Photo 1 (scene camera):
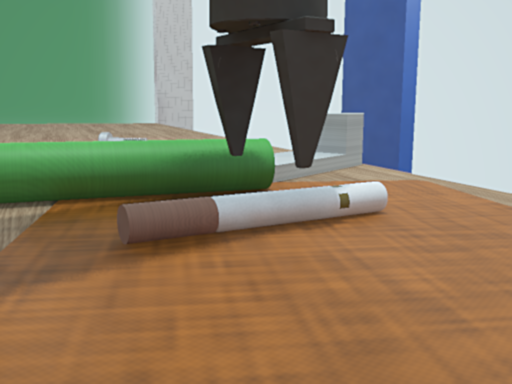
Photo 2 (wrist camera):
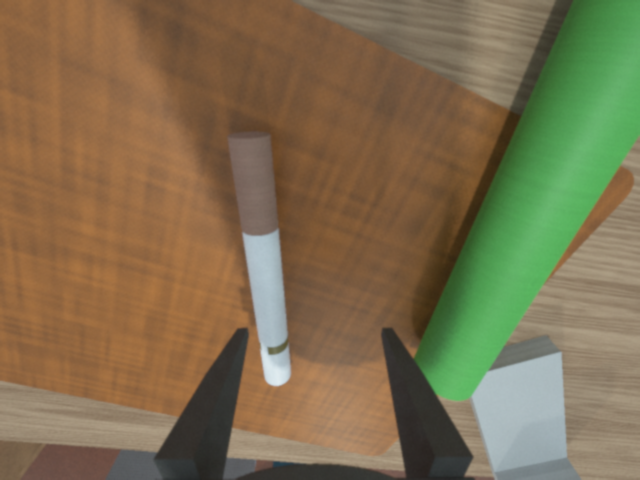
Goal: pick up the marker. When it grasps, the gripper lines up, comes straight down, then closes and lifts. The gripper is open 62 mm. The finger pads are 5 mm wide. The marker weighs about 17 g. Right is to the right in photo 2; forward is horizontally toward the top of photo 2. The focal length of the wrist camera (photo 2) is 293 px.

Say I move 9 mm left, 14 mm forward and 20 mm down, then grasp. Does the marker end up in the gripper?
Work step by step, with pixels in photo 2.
Open fingertips: (234, 281) and (358, 282)
Their height above the table: 8 mm
Way in: clear.
The fingers overlap it by 8 mm from their tips.
Width at the pads: 15 mm
Once gripped, the pads press on it about 5° from head-on.
Weight: about 17 g
Center of mass: (266, 280), 1 mm horizontally from the middle of where it's gripped
The pads can hold that.
Answer: Yes.
